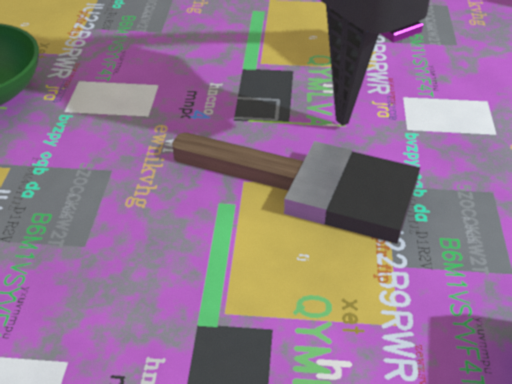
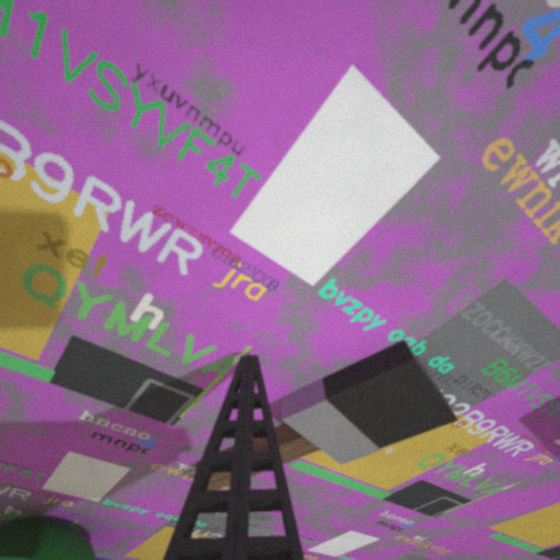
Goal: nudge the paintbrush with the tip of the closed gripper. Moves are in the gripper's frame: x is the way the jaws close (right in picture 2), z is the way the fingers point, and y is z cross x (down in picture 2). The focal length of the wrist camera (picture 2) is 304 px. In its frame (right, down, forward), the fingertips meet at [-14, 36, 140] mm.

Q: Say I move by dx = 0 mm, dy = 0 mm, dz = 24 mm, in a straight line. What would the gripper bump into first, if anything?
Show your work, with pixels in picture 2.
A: Path of the gripper's tip: [249, 359] to [252, 323]
Height above the table: 5 mm to -19 mm
After 6 mm, a finger hits the table at [256, 354].
Answer: The table

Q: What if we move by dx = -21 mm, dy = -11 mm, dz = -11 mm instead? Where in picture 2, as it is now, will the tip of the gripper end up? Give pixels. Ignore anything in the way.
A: [194, 361]

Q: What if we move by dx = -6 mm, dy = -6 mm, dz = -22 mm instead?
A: [229, 392]

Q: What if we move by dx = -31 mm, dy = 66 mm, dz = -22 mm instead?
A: [193, 480]

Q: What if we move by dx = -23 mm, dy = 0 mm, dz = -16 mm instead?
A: [192, 390]
